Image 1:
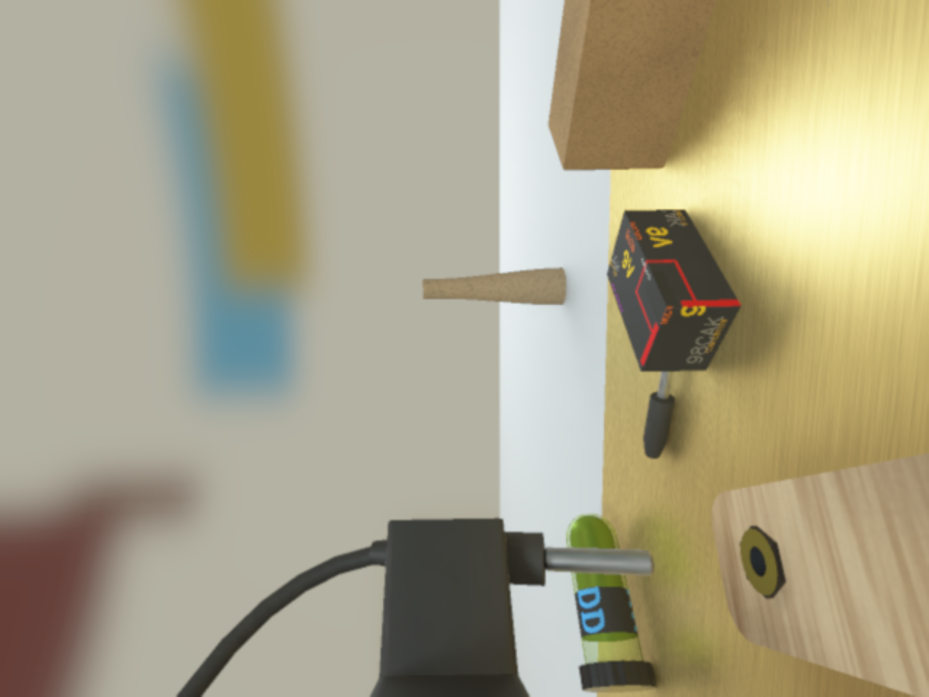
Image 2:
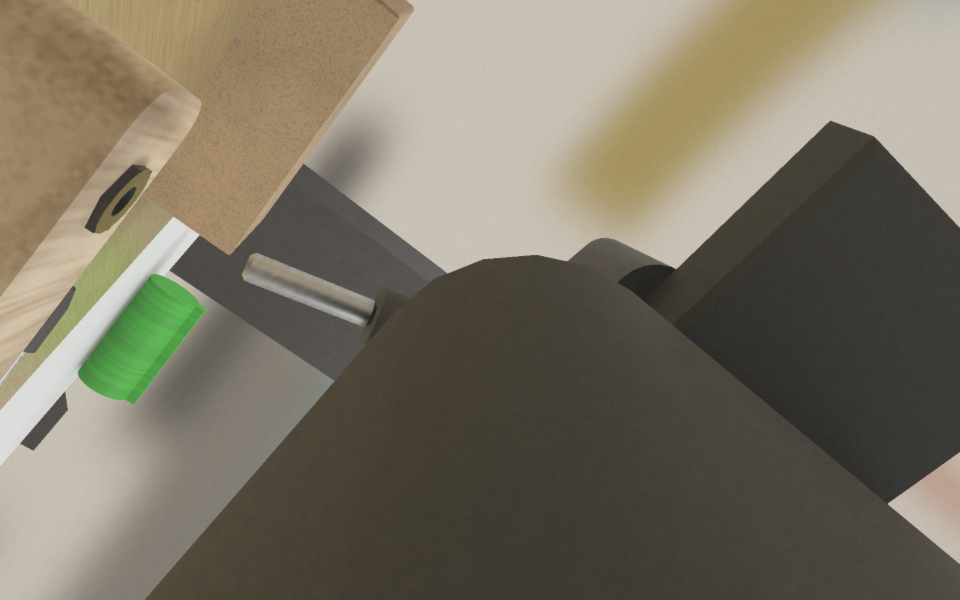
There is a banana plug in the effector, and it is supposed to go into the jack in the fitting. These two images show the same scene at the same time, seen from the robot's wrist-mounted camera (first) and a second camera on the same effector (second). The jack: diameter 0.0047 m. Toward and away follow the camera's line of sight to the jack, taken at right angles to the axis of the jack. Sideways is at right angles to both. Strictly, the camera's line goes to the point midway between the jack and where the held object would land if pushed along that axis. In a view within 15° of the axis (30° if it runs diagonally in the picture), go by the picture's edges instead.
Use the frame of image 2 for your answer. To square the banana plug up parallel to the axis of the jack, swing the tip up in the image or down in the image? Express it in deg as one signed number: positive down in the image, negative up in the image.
-14
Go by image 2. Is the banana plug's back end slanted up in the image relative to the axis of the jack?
Yes
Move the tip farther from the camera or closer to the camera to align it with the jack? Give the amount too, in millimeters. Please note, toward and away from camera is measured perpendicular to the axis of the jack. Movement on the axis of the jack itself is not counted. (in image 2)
0 mm
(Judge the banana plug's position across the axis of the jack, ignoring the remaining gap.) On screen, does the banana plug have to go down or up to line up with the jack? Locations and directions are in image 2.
Down
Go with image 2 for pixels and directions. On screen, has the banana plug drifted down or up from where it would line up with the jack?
Up
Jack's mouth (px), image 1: (757, 561)
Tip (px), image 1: (653, 563)
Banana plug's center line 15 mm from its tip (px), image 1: (561, 559)
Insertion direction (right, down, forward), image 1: [1.00, -0.02, -0.01]
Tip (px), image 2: (246, 264)
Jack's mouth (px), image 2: (123, 201)
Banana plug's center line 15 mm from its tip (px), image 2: (352, 307)
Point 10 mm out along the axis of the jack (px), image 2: (194, 249)
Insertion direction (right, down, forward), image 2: [-0.77, -0.58, -0.27]
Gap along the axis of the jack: 16 mm
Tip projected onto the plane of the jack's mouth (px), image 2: (134, 187)
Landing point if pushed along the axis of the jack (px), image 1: (750, 561)
